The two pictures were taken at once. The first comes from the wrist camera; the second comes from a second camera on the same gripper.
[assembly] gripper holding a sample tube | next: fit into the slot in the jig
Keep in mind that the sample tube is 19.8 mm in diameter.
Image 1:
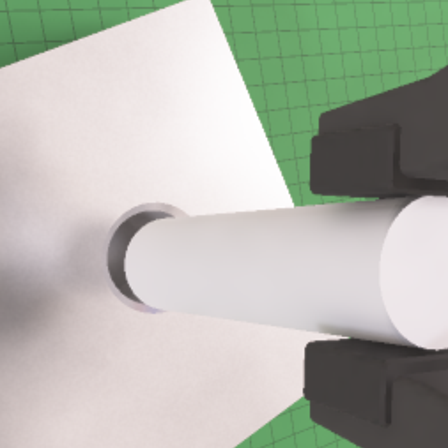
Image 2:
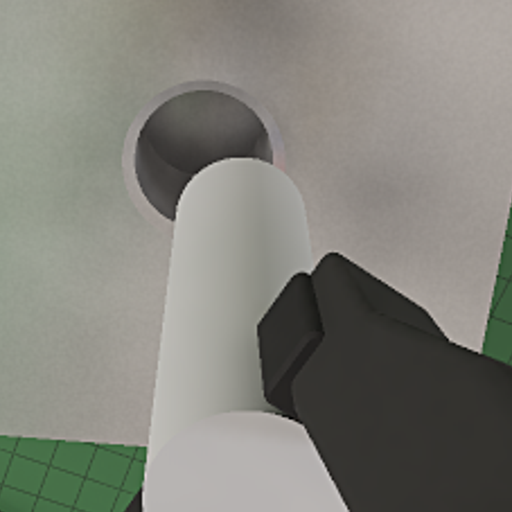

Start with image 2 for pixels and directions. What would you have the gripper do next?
Tilt the sample tube's back end 2° toward the top of the picture, pivoting on its leading end. Move the sample tube 5.6 mm left and 3.3 mm toward the top of the picture. Then slide it straight in.
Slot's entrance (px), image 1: (156, 258)
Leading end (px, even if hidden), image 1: (167, 264)
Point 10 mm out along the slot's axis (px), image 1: (173, 260)
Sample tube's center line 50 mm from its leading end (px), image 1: (294, 267)
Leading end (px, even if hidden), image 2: (240, 219)
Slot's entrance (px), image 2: (203, 164)
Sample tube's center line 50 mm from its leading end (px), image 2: (243, 356)
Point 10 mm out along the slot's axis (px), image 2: (203, 179)
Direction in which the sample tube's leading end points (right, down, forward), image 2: [0.02, -0.50, 0.87]
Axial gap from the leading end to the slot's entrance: 20.7 mm
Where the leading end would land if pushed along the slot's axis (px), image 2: (237, 183)
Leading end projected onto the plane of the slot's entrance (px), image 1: (130, 259)

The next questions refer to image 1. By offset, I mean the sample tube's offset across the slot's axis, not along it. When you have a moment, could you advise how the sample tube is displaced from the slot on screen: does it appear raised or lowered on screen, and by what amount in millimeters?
Lowered, 1.1 mm

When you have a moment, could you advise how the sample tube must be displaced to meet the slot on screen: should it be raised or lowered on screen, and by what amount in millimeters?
Raised, 1.1 mm

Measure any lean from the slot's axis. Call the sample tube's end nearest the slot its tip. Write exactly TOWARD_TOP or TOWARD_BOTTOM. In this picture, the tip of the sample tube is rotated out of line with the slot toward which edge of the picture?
TOWARD_BOTTOM
